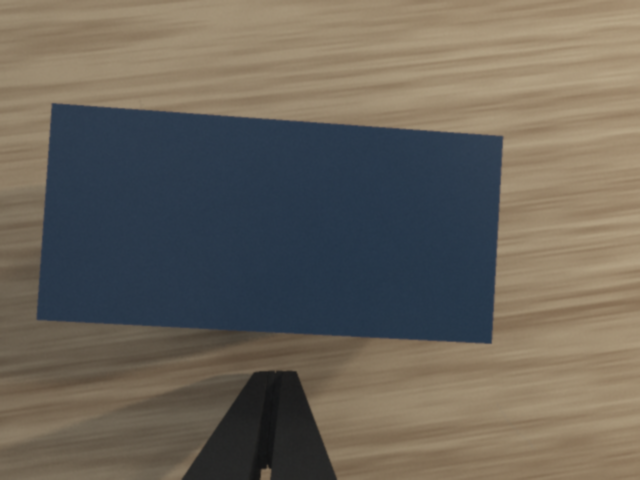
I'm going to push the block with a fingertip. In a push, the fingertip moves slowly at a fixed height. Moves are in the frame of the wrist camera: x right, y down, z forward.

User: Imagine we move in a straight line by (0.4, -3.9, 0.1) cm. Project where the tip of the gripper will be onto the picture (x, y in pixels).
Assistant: (287, 256)

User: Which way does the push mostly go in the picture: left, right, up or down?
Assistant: up

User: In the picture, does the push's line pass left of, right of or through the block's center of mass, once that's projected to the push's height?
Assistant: Through it

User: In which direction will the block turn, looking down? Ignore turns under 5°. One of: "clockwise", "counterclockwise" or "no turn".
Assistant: no turn

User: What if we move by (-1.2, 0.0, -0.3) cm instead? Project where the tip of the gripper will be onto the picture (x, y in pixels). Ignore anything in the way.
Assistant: (236, 380)
